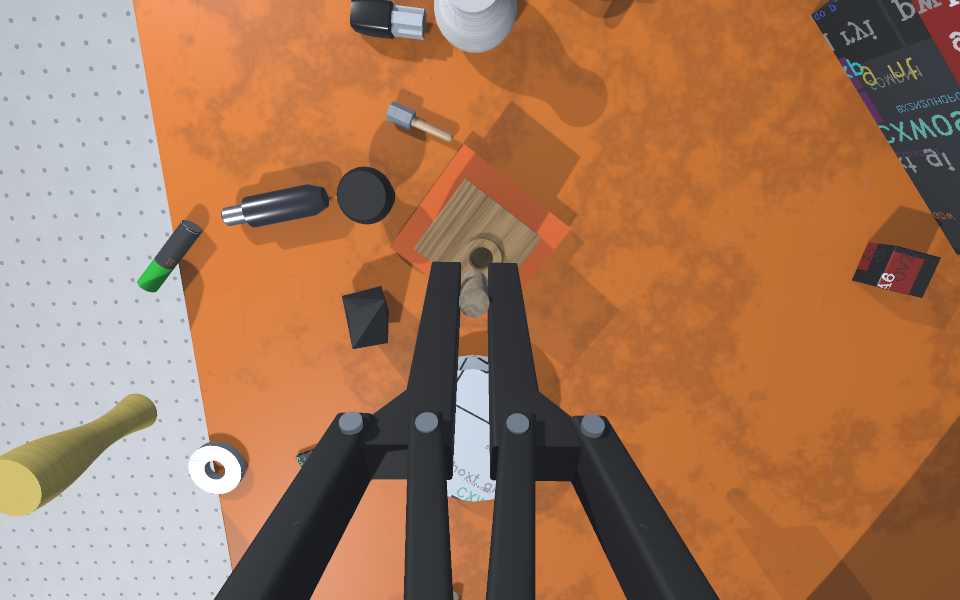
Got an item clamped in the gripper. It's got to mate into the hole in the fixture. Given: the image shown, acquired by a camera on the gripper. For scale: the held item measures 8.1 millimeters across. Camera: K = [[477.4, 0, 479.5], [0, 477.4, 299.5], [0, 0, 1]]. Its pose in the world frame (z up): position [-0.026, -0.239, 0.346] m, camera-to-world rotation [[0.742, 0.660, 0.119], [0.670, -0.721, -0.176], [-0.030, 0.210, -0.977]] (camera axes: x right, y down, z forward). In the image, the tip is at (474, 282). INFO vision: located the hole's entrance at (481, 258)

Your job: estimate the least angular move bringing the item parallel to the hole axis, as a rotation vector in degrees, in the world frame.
[1, -2, 0]

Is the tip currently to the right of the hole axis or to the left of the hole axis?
Left

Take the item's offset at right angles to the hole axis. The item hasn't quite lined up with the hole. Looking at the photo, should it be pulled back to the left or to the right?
It should be pulled back to the right.

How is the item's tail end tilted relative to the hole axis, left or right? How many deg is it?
Right, 2°

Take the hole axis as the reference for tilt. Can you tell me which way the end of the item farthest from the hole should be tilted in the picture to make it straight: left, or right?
Left

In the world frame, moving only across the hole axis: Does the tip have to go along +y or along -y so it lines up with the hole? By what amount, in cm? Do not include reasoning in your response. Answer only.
+y, 0.05 cm

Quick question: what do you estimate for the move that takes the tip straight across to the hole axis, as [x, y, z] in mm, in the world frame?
[0.7, 0.5, 0.0]

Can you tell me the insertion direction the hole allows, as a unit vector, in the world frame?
[0.00, 0.00, -1.00]
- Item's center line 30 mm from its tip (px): (474, 301)
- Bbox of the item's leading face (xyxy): [462, 269, 486, 294]
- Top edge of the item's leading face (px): (474, 269)
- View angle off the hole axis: 7°
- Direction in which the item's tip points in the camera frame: [-0.01, -0.21, 0.98]

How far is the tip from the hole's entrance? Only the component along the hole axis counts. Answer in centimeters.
Unclear from nearly end-on: probably 5.90 to 8.10 cm. A look from the side would help.
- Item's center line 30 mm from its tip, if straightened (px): (469, 301)
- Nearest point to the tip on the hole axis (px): (476, 282)
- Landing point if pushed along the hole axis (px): (480, 258)
